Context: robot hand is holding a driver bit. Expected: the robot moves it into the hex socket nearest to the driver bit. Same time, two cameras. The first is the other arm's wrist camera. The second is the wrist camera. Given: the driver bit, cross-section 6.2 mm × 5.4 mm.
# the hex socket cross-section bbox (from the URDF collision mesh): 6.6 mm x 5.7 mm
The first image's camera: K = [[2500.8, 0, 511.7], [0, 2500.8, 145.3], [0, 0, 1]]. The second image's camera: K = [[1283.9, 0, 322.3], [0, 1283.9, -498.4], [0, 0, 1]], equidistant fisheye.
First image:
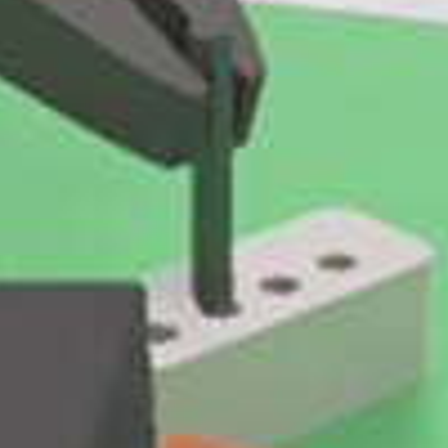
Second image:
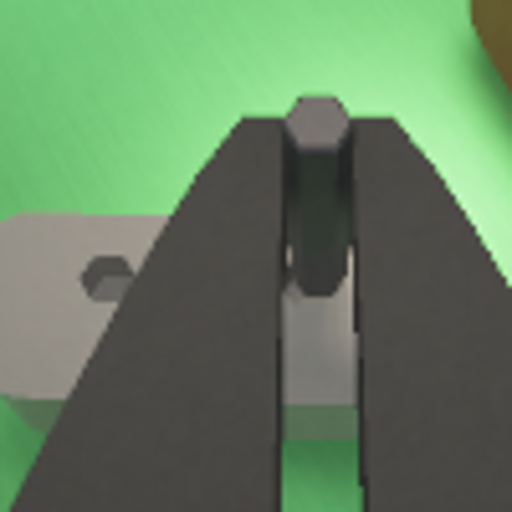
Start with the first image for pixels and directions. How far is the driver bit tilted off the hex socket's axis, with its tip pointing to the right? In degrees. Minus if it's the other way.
0

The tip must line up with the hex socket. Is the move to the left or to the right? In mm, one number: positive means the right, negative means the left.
1.0

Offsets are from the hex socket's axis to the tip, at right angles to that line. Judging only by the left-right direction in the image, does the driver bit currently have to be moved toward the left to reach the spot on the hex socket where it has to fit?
No
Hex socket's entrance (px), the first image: (220, 309)
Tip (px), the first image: (212, 300)
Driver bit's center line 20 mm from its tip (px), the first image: (211, 165)
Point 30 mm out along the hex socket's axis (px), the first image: (218, 105)
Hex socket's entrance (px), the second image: (307, 280)
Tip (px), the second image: (319, 275)
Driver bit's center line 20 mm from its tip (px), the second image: (318, 208)
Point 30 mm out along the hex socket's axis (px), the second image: (303, 175)
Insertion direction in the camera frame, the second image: [0.00, 0.81, 0.59]
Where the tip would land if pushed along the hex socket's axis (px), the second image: (319, 280)
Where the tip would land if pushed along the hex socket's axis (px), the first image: (212, 311)
